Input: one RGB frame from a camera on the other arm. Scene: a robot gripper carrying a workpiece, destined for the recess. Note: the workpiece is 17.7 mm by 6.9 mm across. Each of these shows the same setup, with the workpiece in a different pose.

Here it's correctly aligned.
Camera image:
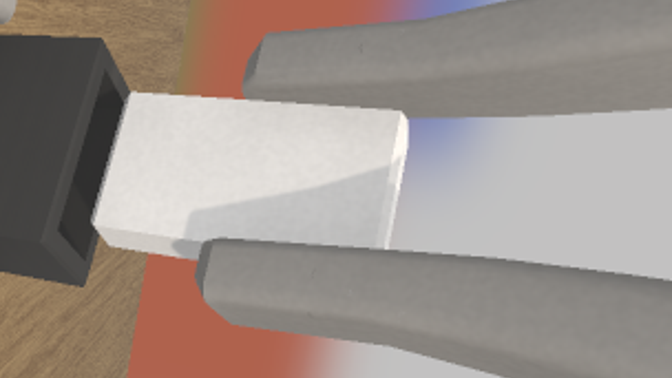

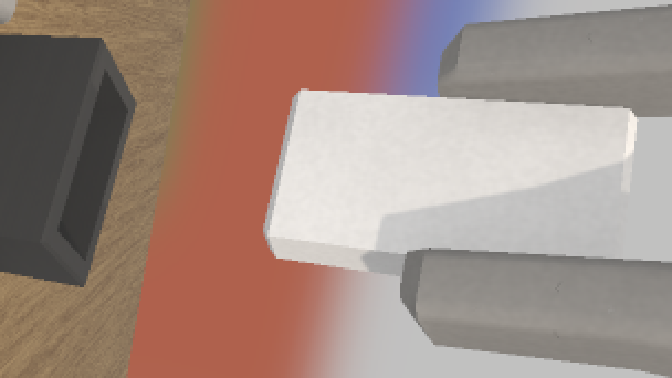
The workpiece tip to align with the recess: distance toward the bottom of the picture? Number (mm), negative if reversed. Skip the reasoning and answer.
1.6

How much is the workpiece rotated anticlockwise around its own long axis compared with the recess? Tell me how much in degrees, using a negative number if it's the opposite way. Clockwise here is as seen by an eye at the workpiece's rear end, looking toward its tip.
0

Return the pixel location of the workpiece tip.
(281, 173)

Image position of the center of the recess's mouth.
(95, 166)

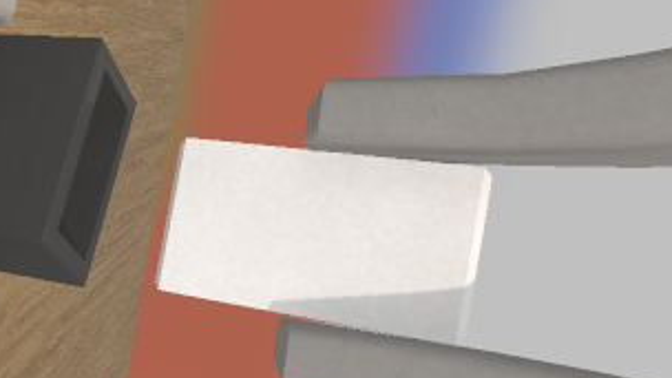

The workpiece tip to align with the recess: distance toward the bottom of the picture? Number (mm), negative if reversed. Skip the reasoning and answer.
-4.8

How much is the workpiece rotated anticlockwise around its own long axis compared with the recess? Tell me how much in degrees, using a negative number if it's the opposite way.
15

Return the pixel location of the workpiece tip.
(174, 216)

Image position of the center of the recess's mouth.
(95, 166)

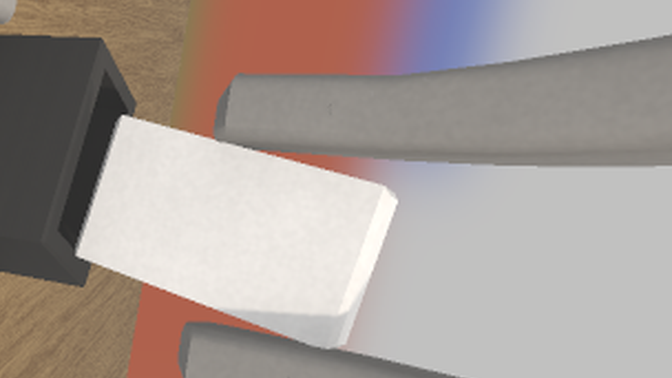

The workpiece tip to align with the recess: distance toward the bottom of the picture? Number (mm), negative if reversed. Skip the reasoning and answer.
-2.4

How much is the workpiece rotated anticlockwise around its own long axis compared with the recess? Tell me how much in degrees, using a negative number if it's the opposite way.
19

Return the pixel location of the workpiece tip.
(105, 187)

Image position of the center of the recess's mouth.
(95, 166)

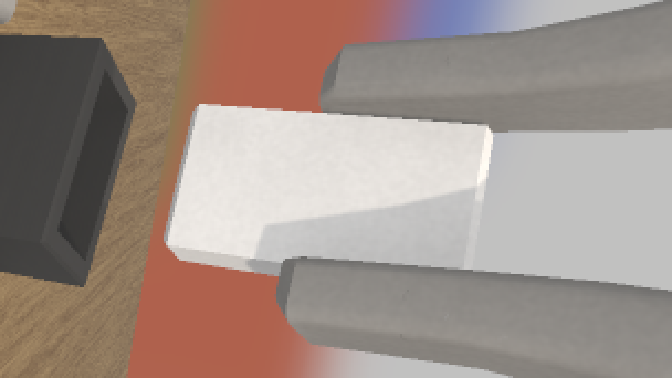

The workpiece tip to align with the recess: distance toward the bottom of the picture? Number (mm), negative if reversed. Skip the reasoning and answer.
-0.7

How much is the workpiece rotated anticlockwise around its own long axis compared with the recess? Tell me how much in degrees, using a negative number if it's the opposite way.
5

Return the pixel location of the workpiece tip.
(183, 182)

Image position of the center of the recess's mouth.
(95, 166)

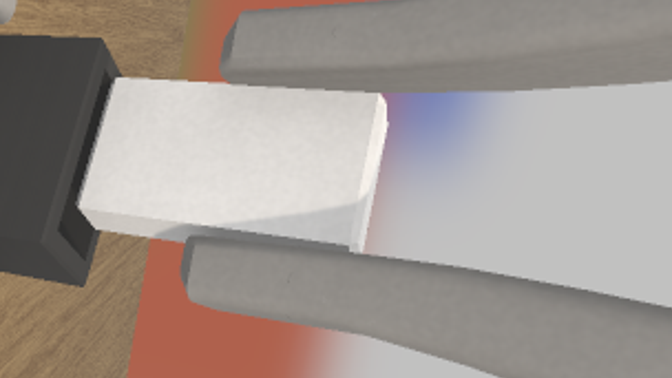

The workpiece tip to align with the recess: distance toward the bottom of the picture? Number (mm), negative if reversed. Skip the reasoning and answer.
1.7

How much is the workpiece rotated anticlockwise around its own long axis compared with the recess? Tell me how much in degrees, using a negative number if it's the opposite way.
0

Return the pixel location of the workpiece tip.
(100, 153)

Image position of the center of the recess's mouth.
(95, 166)

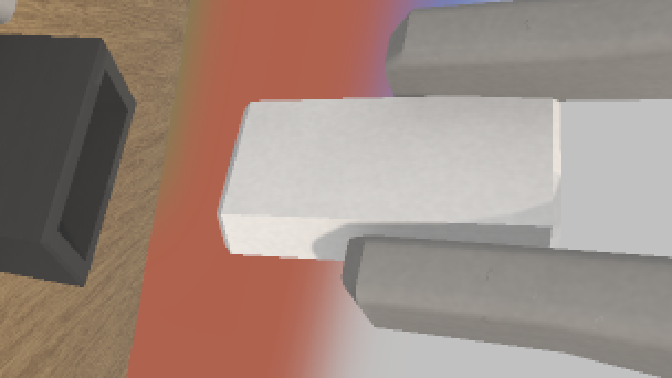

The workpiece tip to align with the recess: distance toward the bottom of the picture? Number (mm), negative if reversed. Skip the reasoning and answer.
0.8

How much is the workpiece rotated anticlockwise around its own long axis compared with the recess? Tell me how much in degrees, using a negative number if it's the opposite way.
-18

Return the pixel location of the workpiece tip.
(234, 175)

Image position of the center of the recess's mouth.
(95, 166)
